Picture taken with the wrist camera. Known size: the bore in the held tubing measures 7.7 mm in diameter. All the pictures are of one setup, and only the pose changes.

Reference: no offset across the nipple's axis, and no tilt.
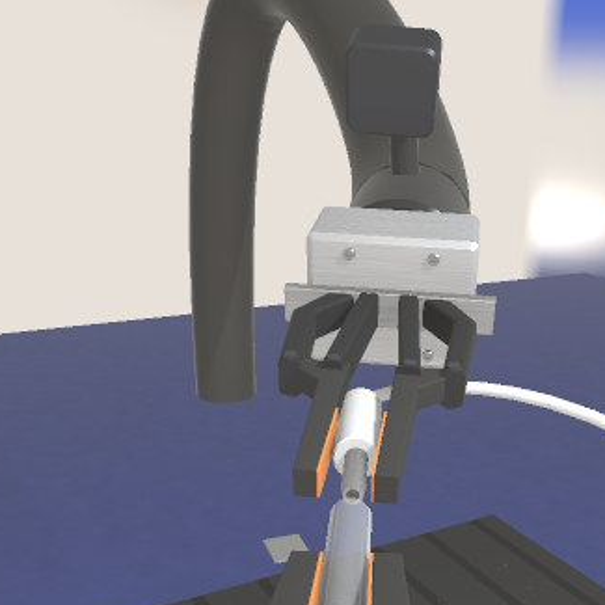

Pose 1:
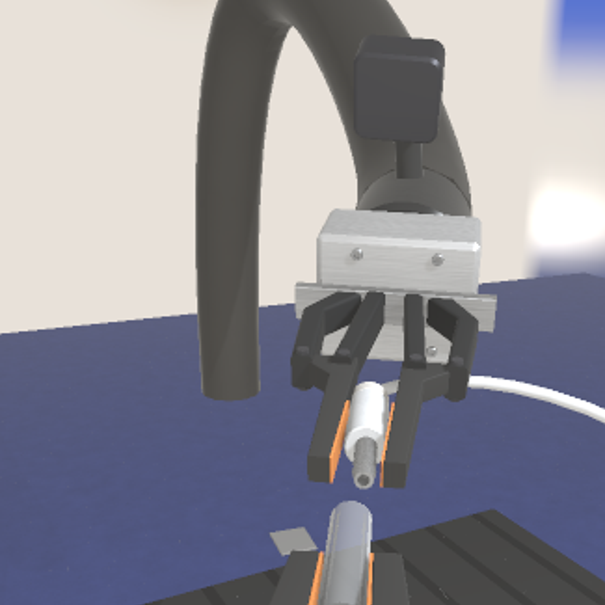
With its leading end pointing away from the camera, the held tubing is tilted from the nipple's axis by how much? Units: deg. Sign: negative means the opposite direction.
+2
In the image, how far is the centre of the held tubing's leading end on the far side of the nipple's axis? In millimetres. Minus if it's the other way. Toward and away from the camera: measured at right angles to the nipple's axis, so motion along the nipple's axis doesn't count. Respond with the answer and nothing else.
-2.1
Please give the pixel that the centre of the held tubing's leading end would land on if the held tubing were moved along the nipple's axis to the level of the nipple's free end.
(355, 473)

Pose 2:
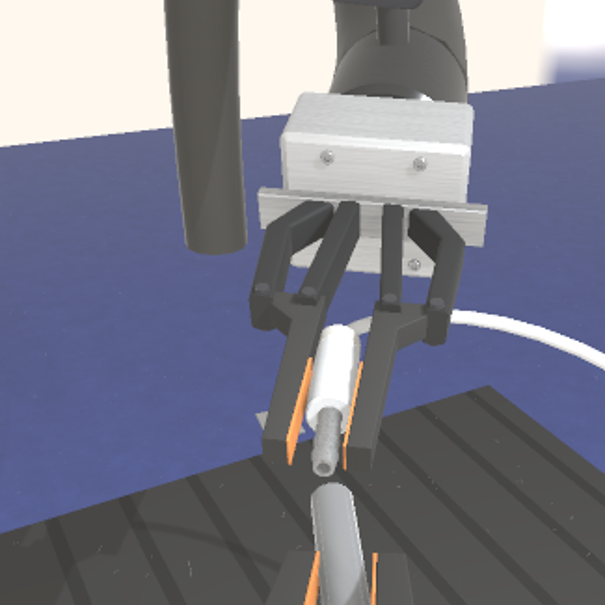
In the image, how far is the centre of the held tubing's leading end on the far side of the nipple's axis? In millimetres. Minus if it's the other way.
+2.3
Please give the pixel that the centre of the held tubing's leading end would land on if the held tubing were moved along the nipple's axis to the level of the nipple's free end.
(333, 476)

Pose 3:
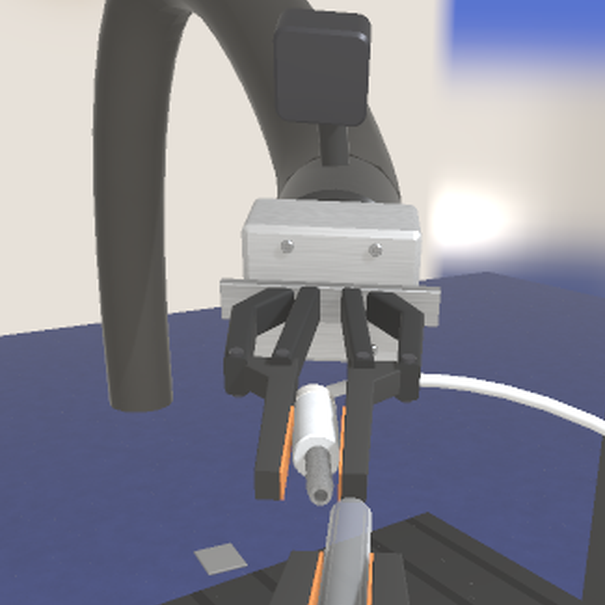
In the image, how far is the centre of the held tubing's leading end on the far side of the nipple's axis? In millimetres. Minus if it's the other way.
+6.3
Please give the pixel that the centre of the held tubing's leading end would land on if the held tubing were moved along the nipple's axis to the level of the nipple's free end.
(350, 513)

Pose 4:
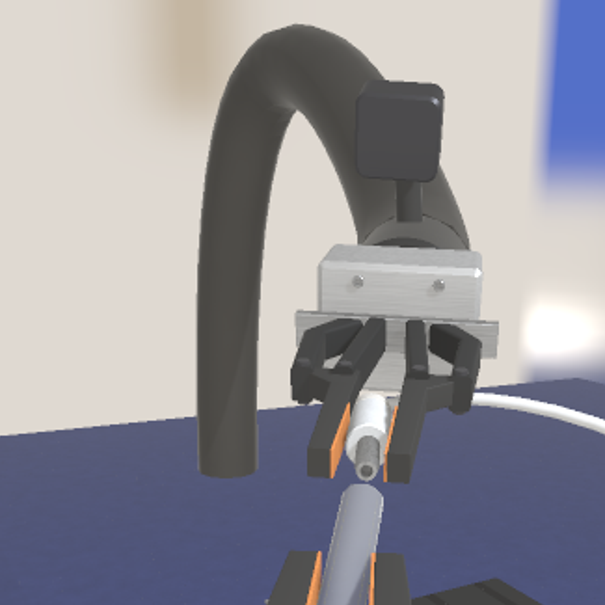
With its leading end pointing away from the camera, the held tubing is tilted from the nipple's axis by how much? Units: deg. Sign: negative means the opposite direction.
-20
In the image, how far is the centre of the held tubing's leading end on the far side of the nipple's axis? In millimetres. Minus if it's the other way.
+1.5
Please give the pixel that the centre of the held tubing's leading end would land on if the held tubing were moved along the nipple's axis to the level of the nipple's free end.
(364, 476)

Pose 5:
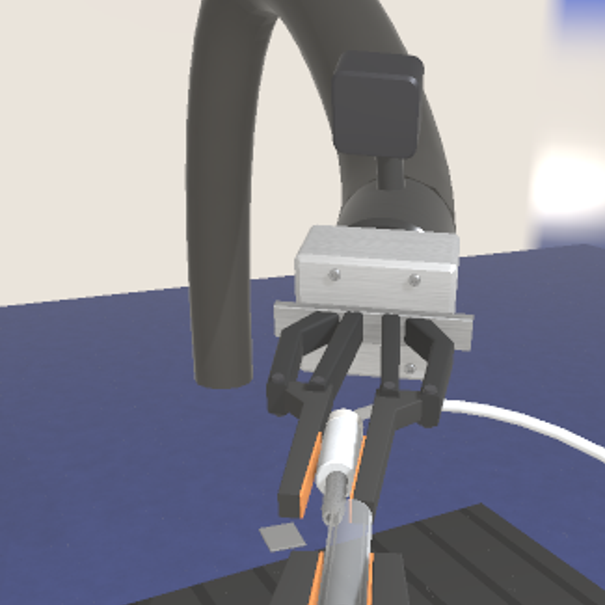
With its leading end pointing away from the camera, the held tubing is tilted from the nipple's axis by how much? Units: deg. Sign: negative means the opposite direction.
+3
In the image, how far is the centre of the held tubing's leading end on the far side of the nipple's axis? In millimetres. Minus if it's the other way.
-17.9
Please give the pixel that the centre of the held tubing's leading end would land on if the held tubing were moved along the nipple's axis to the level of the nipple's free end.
(355, 468)

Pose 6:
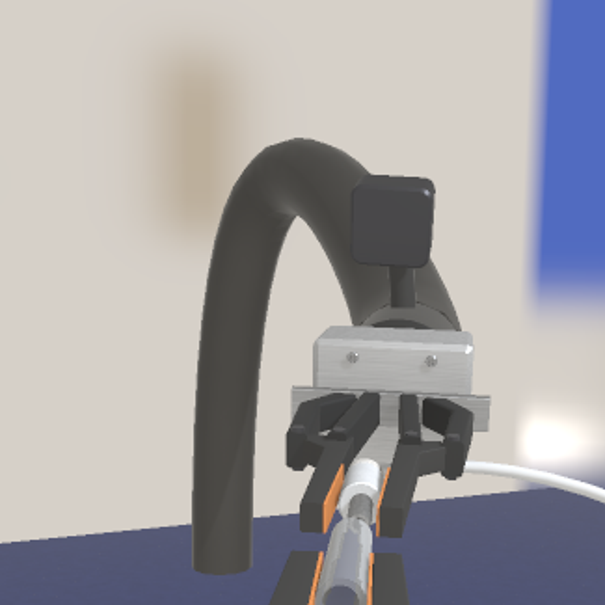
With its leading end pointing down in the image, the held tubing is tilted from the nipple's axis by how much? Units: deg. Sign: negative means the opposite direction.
-1
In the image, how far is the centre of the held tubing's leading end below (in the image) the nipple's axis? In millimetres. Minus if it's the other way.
+0.1
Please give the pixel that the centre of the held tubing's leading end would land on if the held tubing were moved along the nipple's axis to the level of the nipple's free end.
(353, 524)

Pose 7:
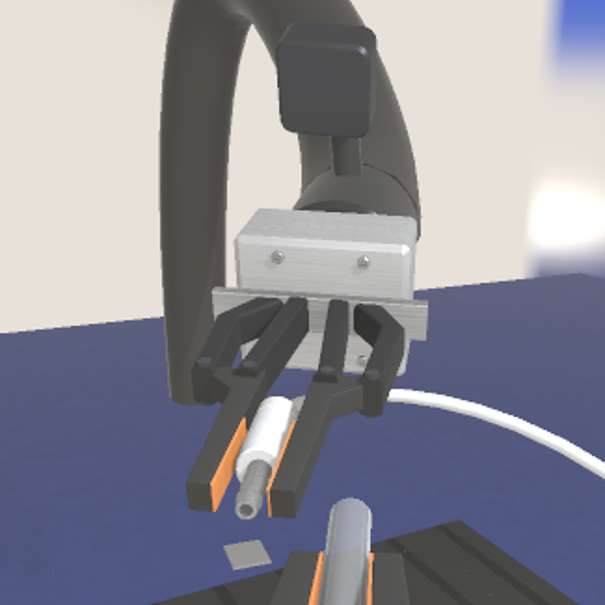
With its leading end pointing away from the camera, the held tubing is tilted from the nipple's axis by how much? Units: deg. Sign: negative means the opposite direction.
0
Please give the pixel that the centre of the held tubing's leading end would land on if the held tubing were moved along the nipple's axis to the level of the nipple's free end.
(351, 511)
